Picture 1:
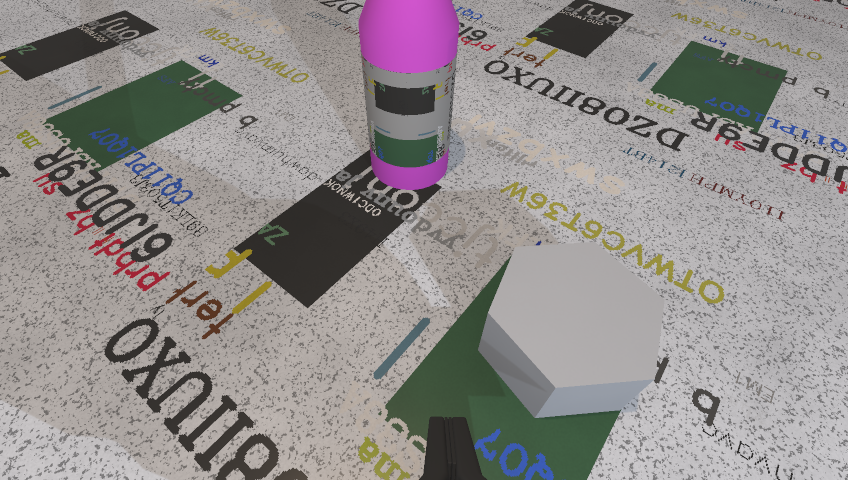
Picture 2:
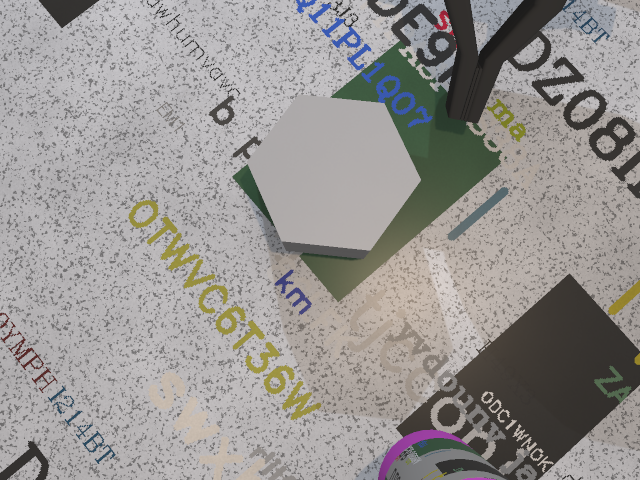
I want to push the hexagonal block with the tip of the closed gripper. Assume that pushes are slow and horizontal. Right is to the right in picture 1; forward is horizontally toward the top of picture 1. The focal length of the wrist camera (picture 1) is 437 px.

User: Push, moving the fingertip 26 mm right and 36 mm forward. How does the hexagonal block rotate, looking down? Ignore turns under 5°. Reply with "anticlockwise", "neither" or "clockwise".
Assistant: clockwise
